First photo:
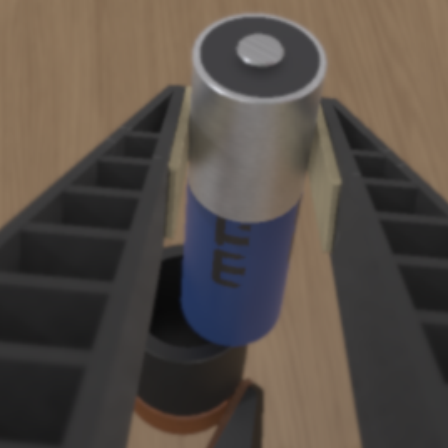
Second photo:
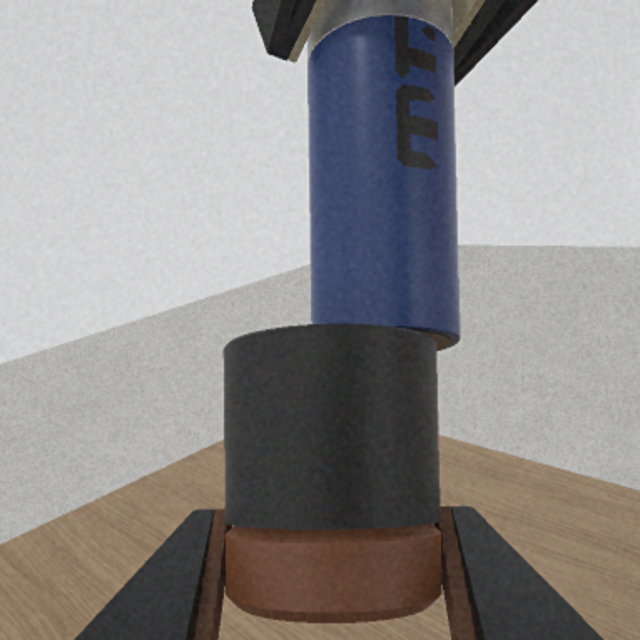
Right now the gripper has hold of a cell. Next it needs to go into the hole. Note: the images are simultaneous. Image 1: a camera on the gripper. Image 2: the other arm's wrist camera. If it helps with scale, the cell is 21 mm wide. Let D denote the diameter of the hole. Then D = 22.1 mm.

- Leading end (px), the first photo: [231, 300]
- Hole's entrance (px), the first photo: [186, 299]
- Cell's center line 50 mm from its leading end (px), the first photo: [249, 140]
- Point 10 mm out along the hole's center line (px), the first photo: [188, 272]
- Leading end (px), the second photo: [385, 346]
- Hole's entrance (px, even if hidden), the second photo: [329, 347]
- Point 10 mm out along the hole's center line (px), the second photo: [328, 274]
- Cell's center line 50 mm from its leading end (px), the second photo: [378, 5]
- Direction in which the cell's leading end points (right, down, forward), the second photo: [0.02, 1.00, -0.04]
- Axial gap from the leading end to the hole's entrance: 0.10 cm
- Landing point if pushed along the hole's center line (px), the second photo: [385, 353]
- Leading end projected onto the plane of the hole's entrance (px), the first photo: [231, 303]
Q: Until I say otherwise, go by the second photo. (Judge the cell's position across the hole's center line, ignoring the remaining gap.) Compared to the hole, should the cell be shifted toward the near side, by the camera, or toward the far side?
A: Toward the near side, 5.4 mm.
